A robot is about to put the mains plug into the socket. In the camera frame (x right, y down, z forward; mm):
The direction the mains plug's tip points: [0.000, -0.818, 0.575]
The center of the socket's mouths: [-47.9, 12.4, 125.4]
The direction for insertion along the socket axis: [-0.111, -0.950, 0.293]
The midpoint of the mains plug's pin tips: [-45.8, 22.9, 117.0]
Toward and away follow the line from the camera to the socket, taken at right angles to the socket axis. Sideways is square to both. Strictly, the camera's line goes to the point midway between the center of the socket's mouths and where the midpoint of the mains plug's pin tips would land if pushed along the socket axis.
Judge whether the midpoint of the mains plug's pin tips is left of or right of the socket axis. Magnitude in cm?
0.10 cm left
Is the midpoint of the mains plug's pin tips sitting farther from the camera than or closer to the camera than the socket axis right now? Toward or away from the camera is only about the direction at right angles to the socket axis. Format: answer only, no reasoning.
closer
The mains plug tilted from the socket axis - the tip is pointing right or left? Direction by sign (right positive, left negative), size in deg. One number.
11.9
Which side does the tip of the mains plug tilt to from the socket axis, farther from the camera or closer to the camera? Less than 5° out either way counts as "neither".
farther
